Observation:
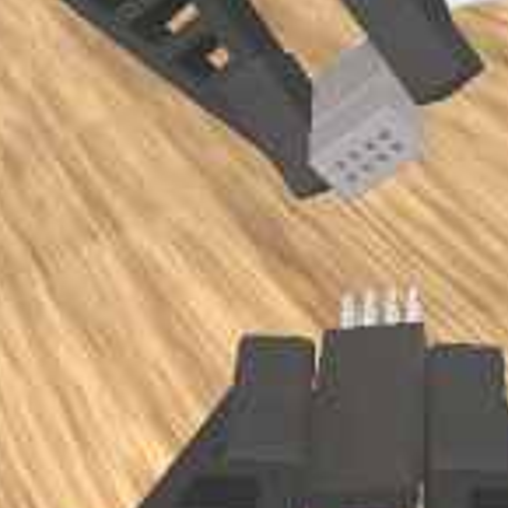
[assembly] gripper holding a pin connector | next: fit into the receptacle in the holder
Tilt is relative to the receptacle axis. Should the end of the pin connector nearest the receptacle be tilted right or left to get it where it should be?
left
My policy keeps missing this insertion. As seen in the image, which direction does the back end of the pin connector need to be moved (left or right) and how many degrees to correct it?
Right, 5.0 degrees
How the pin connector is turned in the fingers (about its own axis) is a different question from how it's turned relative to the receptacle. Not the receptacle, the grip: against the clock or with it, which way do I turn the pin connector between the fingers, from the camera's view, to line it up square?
with
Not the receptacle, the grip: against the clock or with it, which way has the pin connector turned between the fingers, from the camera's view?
against
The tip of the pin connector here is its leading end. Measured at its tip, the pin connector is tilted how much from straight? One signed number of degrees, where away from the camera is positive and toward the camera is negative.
-3.9°
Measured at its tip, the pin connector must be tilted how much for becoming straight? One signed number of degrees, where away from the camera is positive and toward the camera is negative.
+3.9°
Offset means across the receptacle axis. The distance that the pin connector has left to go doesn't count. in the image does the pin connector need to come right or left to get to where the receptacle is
left
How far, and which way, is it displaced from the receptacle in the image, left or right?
1.7 mm right
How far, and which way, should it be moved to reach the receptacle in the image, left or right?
1.7 mm left
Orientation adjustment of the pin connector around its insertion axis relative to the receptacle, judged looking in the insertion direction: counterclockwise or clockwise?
counterclockwise
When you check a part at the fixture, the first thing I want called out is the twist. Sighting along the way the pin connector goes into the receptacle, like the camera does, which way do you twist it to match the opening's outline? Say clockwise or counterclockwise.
counterclockwise
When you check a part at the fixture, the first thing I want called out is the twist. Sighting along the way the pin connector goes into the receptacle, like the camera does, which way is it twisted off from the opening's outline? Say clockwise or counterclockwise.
clockwise
